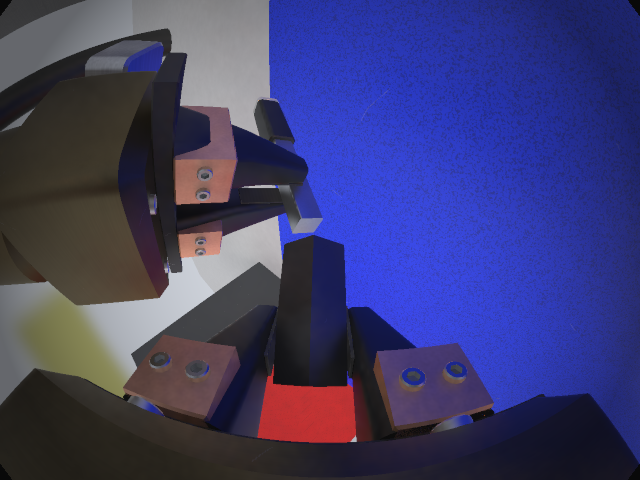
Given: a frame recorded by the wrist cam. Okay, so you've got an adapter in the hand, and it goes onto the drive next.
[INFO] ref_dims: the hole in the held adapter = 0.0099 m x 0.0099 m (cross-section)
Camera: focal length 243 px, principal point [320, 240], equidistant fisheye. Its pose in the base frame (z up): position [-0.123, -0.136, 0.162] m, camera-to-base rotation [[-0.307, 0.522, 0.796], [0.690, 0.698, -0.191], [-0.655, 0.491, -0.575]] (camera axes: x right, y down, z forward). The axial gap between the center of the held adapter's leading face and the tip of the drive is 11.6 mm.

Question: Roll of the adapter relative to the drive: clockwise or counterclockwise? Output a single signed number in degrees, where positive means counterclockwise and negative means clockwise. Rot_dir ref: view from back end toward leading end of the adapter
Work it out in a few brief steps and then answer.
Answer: Across its leading end, its midline runs from [289, 259] to [342, 244]
Matched to the drive, that would run from [303, 264] to [328, 237]
So it's rolled about 35° clockwise
=> -35
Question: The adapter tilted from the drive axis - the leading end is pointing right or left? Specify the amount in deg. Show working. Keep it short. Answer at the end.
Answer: Leading end at [314, 252]
30 mm back along its center line: [311, 339]
If it were straight, that would be at [344, 335]
The difference has a component of 31.4 px left
At about 3.3 px/mm, that's 31.4 / 3.3 = 9.5 mm
Its back end leans asin(9.5 / 30) = 18° that way, so its leading end points right
=> Right, 18°
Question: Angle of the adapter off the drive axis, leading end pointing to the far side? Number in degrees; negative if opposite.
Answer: +9
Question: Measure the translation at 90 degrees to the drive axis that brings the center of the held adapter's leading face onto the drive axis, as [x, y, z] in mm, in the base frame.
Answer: [0.7, 0.6, -1.2]
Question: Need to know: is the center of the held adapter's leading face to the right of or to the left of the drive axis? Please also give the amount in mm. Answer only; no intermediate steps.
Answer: Left, 0.9 mm
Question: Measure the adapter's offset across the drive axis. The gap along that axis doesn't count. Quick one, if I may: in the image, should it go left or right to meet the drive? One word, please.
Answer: right
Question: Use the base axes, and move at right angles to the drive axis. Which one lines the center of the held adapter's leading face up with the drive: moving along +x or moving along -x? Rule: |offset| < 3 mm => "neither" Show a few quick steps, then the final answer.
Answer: Move right ≈ 0.9 mm, along [-0.44, 0.41, -0.80]
Move to the far side ≈ 1.3 mm, along [0.90, 0.20, -0.39]
x: 0.9 × -0.44 + 1.3 × 0.9 = 0.8 mm
=> neither
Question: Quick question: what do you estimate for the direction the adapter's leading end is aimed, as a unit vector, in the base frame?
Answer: [-0.01, -0.68, -0.74]
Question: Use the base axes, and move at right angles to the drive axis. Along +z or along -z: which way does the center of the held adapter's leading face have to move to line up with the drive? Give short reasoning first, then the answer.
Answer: Move right ≈ 0.9 mm, along [-0.44, 0.41, -0.80]
Move to the far side ≈ 1.3 mm, along [0.90, 0.20, -0.39]
z: 0.9 × -0.8 + 1.3 × -0.39 = -1.2 mm
=> -z
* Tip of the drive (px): [307, 225]
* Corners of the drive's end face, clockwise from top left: [300, 218], [323, 218], [313, 232], [291, 233]
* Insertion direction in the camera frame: [-0.32, -0.84, 0.43]
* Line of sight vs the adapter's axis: 60°
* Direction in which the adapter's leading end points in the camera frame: [0.02, -0.84, 0.54]
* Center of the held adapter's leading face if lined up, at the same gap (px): [317, 252]
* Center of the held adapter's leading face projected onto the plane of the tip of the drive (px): [304, 225]
